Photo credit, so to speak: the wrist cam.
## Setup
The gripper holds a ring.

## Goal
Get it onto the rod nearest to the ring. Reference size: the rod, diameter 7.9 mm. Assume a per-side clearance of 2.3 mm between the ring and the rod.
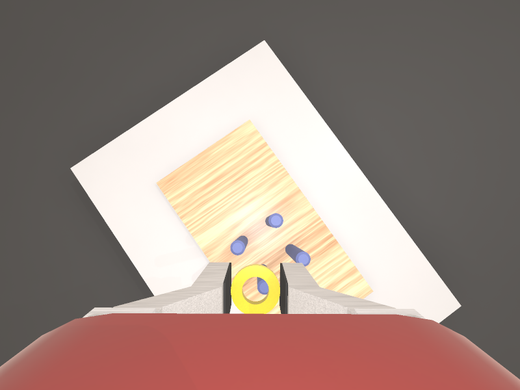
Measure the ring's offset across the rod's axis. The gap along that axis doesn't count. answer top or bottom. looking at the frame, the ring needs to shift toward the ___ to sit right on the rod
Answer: bottom
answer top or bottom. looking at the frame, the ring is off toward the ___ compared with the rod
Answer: top
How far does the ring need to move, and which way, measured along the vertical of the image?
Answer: 2.3 mm toward the bottom
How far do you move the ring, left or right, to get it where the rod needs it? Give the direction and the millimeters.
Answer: 4.8 mm right
